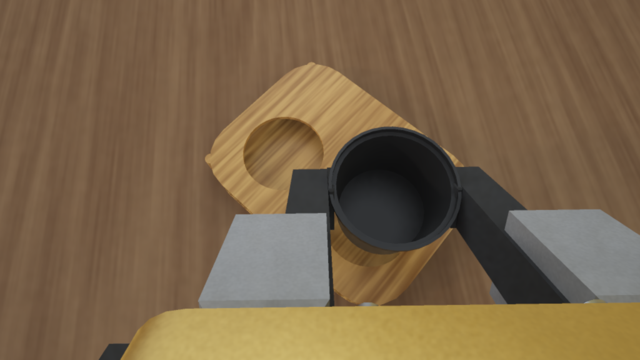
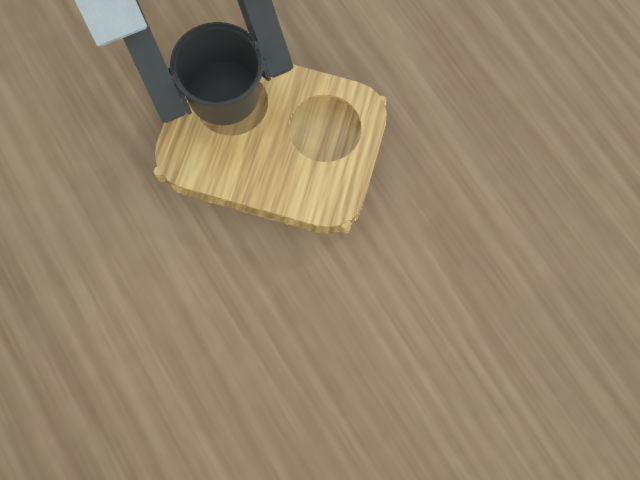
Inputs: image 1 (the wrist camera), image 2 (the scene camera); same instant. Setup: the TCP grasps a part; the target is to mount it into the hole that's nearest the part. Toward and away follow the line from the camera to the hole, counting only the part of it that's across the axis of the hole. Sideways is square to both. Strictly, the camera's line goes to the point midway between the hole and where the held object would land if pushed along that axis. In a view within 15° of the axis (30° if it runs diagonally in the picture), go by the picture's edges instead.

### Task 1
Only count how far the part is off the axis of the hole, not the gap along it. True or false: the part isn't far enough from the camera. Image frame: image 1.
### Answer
False
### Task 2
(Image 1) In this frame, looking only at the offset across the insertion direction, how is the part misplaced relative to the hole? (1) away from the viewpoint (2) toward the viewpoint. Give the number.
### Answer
1
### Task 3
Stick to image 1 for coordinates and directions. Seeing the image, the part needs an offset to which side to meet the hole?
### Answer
The left
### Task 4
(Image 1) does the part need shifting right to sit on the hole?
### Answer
no
